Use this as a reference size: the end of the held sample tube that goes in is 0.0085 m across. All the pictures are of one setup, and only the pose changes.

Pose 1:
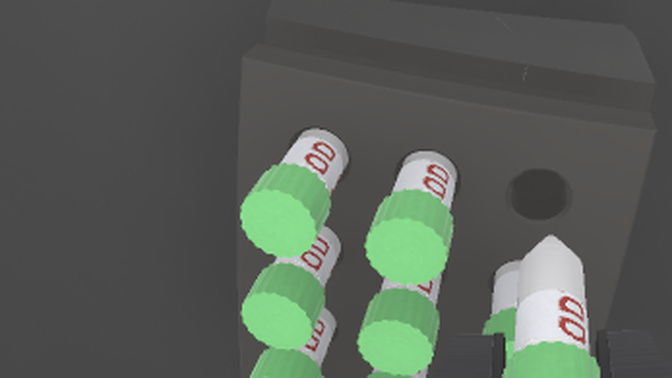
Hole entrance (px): [538, 197]

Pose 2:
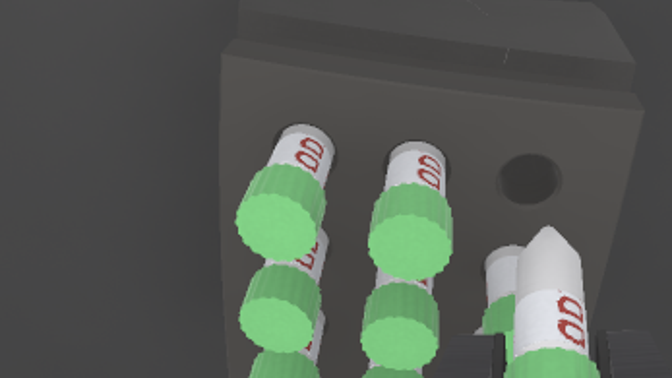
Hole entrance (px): [529, 182]

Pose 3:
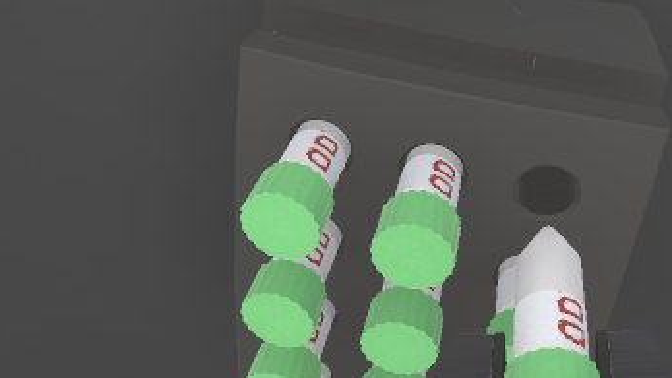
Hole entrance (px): [546, 193]

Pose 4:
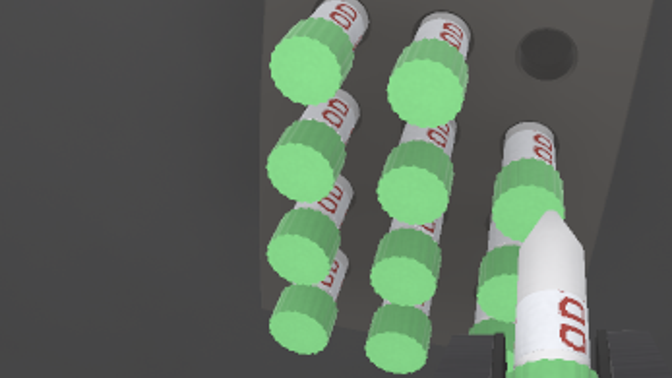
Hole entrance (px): [546, 56]

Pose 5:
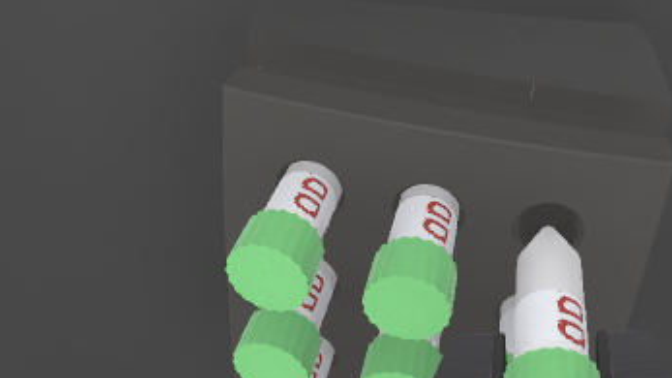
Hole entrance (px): [548, 231]

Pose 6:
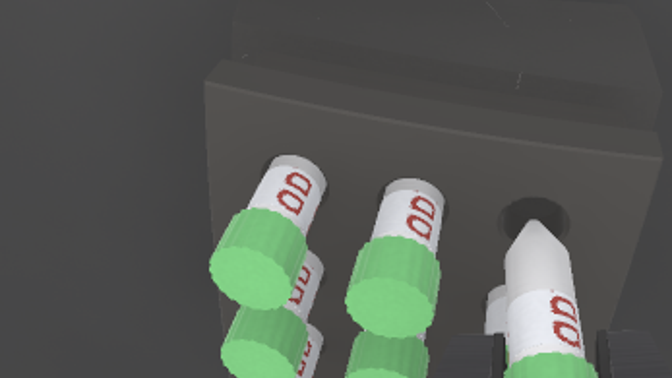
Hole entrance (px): [533, 224]

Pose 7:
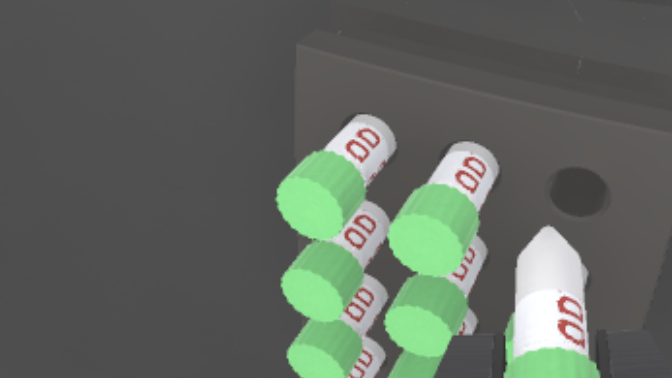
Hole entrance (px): [577, 194]

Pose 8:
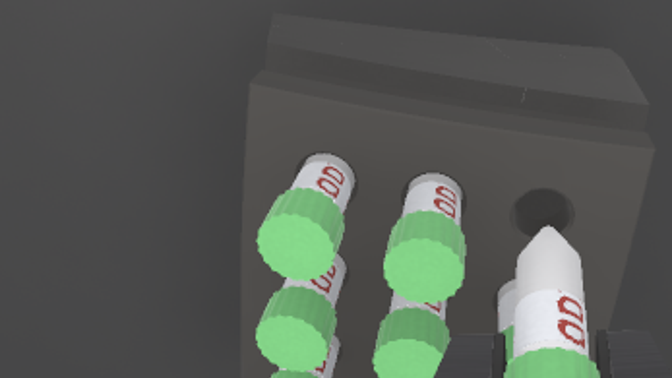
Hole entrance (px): [542, 216]
